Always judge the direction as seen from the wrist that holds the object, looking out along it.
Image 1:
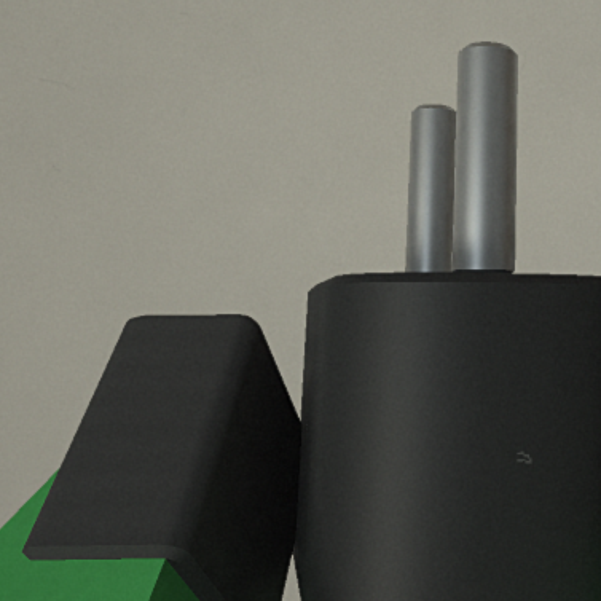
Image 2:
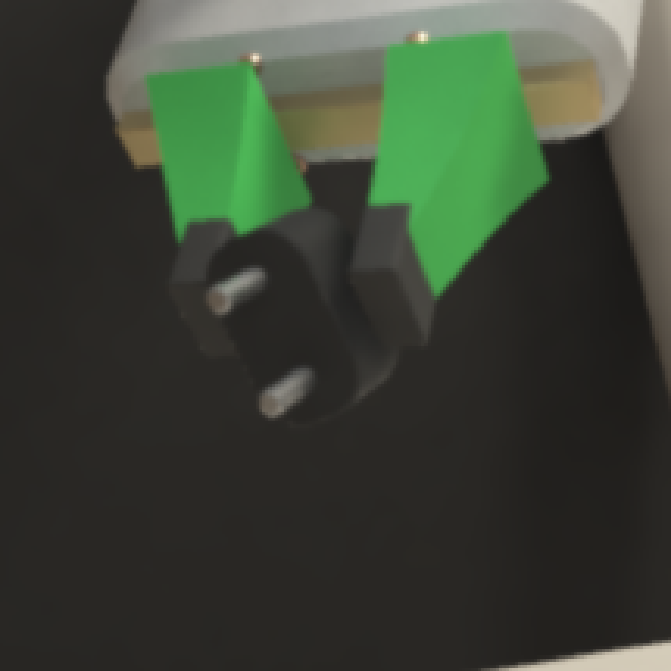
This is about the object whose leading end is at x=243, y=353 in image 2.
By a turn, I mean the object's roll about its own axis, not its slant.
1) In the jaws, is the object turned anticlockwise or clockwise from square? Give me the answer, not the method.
clockwise
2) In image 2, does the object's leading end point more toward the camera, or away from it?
toward
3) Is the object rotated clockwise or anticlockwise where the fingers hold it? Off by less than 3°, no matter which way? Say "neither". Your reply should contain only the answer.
clockwise
